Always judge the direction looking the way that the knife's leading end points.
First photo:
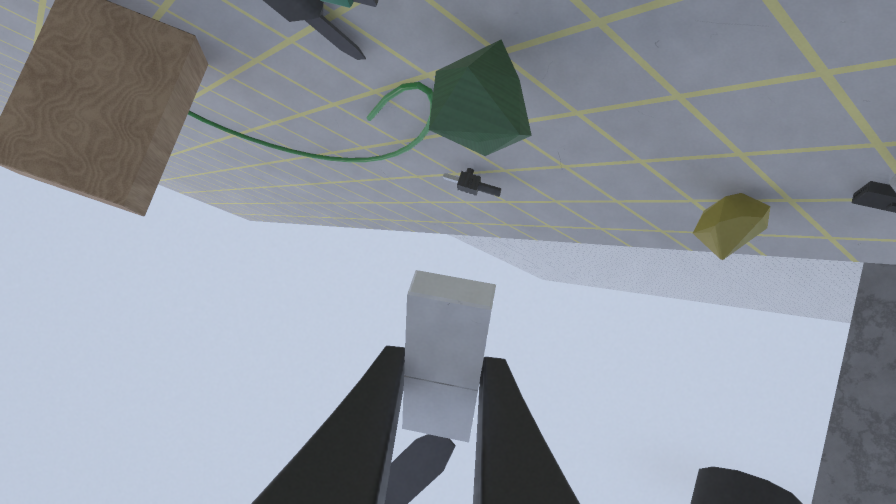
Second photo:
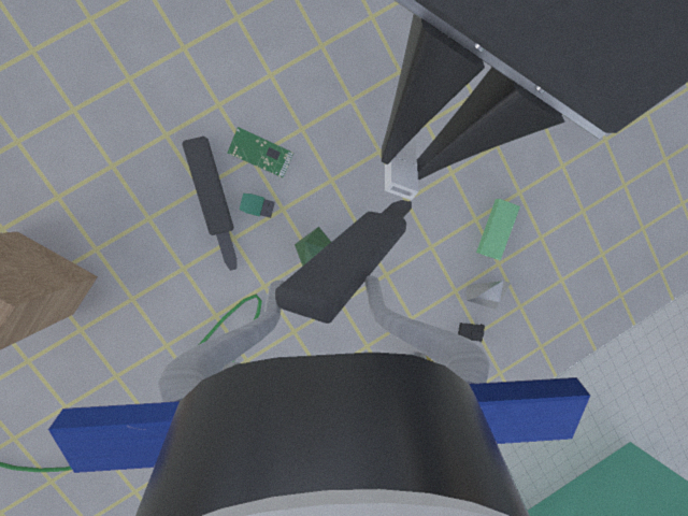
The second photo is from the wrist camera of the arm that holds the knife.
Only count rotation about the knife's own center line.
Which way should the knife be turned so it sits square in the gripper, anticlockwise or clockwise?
Anticlockwise
